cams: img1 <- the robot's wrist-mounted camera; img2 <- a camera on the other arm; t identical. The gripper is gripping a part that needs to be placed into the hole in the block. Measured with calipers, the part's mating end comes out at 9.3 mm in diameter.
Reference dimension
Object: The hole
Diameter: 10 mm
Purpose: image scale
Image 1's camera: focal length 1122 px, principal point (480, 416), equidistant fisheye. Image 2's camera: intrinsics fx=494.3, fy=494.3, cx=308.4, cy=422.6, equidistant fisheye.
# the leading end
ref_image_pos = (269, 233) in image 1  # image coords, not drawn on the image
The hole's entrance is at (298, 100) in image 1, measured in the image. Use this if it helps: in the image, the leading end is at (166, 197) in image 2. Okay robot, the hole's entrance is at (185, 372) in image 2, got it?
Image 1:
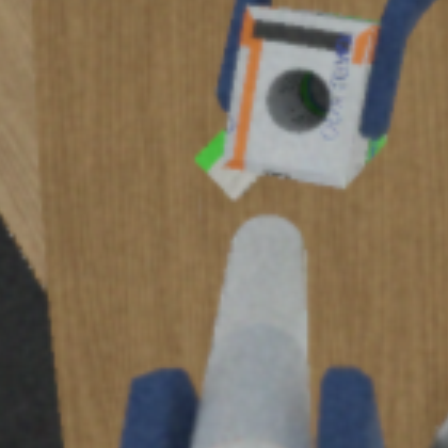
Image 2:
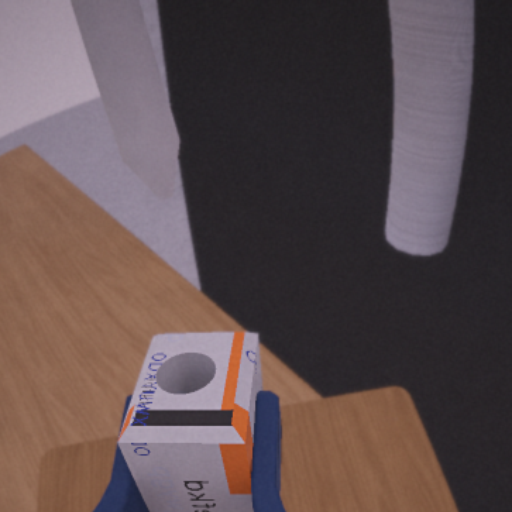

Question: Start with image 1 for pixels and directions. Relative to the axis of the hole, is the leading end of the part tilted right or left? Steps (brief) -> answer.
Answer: Leading end at (269, 233)
50 mm back along its center line: (257, 377)
If it were straight, that would be at (164, 336)
The difference has a component of 87.6 px right
At about 10.64 px/mm, that's 87.6 / 10.64 = 8.2 mm
Its rear end leans asin(8.2 / 50) = 9° that way, so its leading end points left
Answer: left
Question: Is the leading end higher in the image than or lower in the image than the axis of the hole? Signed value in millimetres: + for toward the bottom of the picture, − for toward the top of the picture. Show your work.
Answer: Leading end at (269, 233), hole at (298, 100)
Gap along the axis ≈ 23.7 mm
Pushed straight in, it lands at (299, 205)
Its miss has a component of 104.8 px toward the bottom of the picture
Scale that way ≈ 6.52 px/mm
Offset = 104.8 / 6.52 = 16.1 mm
Answer: 16.1
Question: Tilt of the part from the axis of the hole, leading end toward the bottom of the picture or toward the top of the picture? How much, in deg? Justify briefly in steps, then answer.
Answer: Leading end at (269, 233)
50 mm back along its center line: (257, 377)
If it were straight, that would be at (164, 336)
The difference has a component of 44.4 px toward the bottom of the picture
At about 10.64 px/mm, that's 44.4 / 10.64 = 4.2 mm
Its rear end leans asin(4.2 / 50) = 5° that way, so its leading end points toward the top of the picture
Answer: up, 5 degrees
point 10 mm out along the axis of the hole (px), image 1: (286, 105)
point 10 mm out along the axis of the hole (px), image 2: (174, 322)
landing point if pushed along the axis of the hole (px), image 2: (187, 315)
